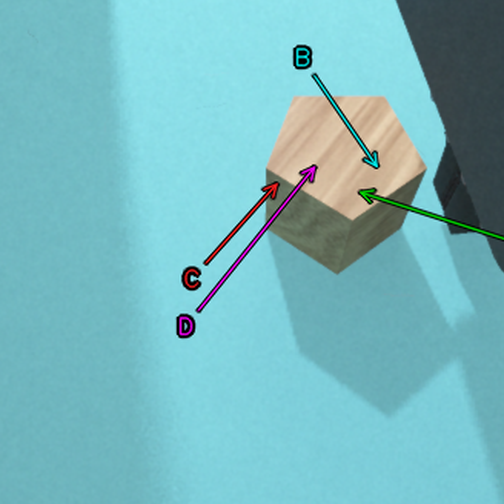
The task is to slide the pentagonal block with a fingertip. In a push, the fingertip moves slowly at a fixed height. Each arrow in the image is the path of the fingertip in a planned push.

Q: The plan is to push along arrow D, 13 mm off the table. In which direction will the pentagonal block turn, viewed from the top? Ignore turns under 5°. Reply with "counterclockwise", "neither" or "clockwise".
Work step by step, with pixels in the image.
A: The push goes from (198, 310) to (314, 167).
In the image, it goes mostly up.
The center of mass is at (337, 180). Projected to the push's height, it's at (336, 187).
The push's line passes left of the center of mass.
Pushing up, left of the center of mass, turns it clockwise.
Answer: clockwise
